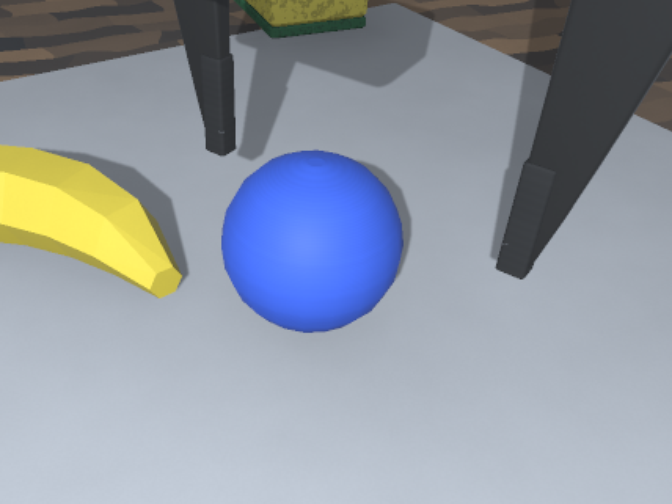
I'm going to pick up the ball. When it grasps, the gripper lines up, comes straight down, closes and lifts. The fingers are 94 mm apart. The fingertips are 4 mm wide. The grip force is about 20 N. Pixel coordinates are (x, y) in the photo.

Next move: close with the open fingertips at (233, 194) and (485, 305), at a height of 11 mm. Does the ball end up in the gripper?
No.
